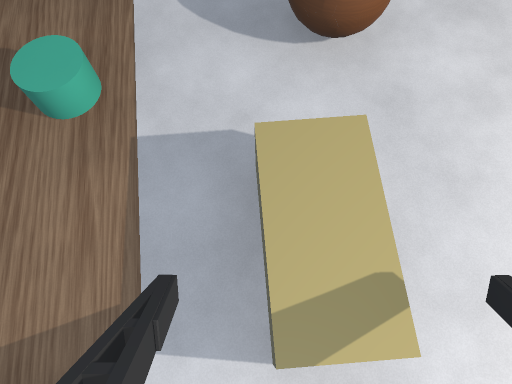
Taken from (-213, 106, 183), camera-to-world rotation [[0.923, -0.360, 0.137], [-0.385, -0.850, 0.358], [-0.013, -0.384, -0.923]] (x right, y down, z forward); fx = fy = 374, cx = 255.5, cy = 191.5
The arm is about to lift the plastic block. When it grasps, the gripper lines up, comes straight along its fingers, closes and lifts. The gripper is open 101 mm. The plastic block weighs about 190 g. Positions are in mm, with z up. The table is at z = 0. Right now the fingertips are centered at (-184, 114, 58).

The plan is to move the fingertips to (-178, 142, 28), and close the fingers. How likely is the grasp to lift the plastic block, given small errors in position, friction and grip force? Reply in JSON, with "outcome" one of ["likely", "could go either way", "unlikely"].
{"outcome": "likely"}
